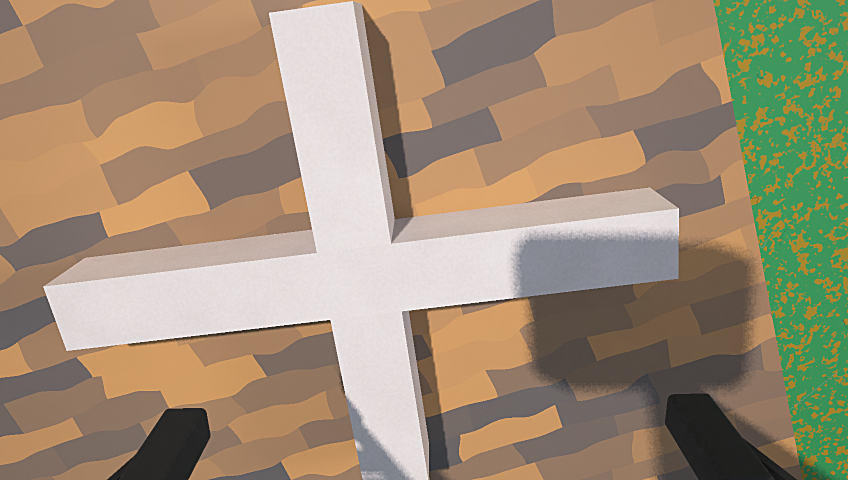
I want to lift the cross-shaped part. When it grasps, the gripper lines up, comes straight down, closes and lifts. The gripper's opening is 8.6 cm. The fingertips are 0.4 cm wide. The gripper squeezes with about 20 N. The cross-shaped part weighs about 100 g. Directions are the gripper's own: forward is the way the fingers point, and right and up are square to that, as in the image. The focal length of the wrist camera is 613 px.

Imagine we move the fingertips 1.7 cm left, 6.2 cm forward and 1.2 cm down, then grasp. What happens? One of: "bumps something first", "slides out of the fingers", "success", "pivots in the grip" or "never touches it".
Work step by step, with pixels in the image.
Open fingertips: (228, 328) and (523, 319)
Their height above the table: 0.8 cm
Way in: clear.
The fingers overlap it by 1.3 cm from their tips.
Width at the pads: 1.9 cm
Once gripped, the pads press on it about 5° from head-on.
Weight: about 100 g
Center of mass: (363, 267), 1.9 cm horizontally from the middle of where it's gripped
The pads can hold that.
Answer: success

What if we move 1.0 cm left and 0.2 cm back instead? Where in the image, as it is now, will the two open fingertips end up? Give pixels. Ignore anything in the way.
(155, 430) and (617, 417)
